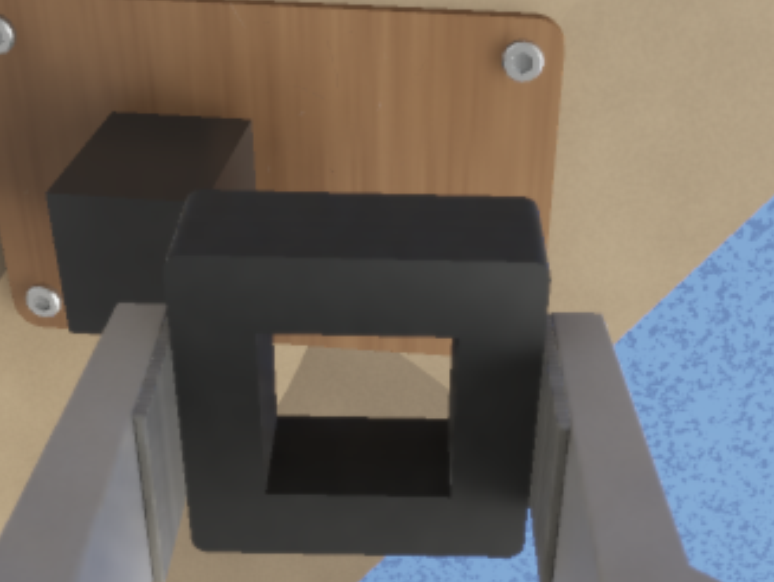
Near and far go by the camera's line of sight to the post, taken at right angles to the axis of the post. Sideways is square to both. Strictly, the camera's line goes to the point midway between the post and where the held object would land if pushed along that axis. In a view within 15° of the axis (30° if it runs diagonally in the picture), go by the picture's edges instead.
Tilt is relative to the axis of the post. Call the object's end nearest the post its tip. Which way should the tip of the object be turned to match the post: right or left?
Right
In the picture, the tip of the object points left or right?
left
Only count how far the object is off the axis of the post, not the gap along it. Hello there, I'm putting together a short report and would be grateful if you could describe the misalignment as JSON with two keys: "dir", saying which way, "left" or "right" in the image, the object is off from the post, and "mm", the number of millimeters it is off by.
{"dir": "right", "mm": 29.1}
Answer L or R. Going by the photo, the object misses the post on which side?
R
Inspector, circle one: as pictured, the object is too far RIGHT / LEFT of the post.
Right
